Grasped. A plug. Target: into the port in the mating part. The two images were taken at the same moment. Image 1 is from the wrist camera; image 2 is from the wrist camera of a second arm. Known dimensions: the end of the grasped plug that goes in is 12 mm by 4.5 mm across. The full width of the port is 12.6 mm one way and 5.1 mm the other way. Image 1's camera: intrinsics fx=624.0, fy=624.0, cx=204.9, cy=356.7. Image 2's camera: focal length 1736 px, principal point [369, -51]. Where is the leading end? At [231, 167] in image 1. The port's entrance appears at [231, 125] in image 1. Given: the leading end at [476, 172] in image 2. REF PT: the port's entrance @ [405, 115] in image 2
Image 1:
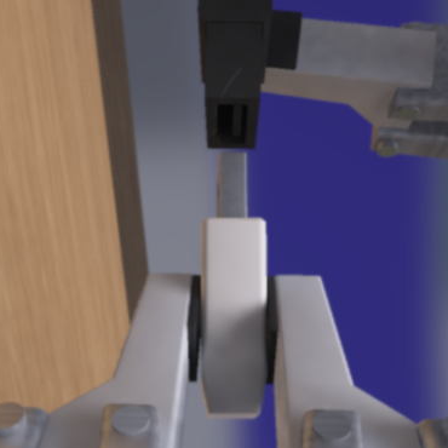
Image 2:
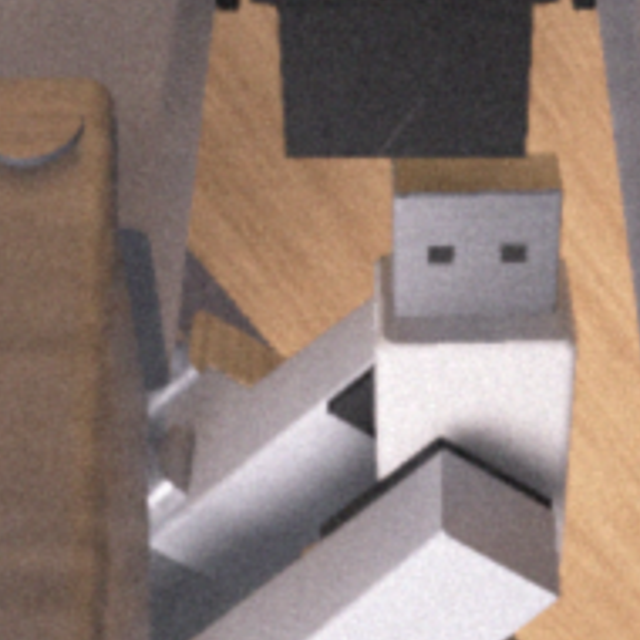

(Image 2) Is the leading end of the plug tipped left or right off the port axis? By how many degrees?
0°
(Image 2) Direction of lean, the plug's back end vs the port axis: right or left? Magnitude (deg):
0°
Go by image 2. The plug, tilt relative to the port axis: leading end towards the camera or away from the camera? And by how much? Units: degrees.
Away, 2°
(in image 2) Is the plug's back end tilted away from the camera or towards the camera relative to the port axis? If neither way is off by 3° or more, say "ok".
ok
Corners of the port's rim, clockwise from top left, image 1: [216, 104], [248, 104], [245, 144], [217, 143]
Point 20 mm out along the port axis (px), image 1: [228, 237]
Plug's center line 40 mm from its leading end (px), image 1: [232, 394]
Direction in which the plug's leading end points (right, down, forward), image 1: [0.00, -0.99, 0.16]
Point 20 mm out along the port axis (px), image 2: [406, 316]
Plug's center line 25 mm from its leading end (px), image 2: [470, 415]
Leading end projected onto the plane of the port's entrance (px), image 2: [478, 116]
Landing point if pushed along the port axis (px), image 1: [231, 140]
